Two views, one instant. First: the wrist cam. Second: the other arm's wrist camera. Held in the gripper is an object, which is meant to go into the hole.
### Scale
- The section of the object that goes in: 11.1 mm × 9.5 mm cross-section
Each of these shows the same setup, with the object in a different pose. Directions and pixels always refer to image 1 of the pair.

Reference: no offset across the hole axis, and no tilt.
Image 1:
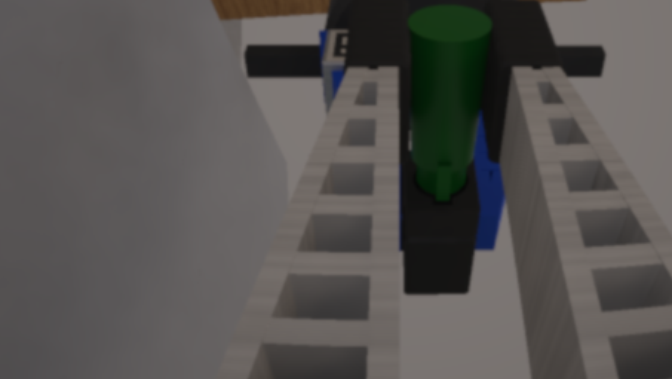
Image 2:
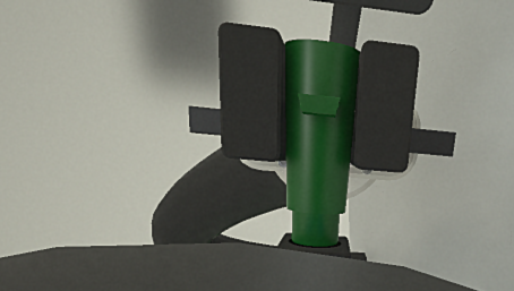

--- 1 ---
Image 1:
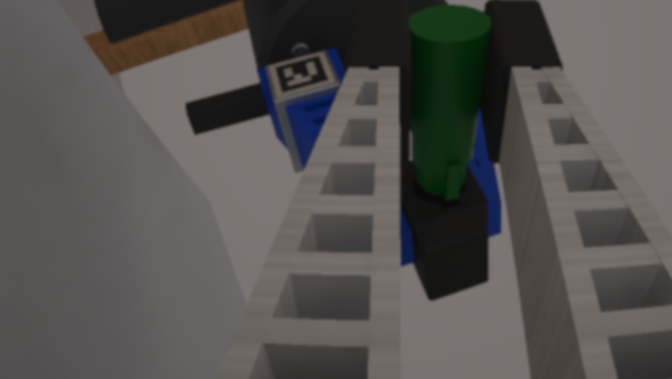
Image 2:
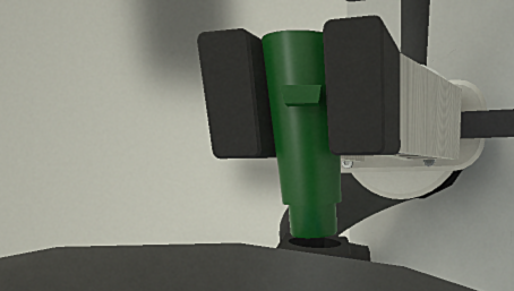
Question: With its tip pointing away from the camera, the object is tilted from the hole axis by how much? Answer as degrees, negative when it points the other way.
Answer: -1

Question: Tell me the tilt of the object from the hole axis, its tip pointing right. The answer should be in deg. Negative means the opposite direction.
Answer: -6

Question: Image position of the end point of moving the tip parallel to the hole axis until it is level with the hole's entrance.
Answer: (441, 183)

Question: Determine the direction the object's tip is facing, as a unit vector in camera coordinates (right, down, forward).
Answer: [0.00, 0.82, 0.57]

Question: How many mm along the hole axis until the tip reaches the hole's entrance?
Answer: 2 mm
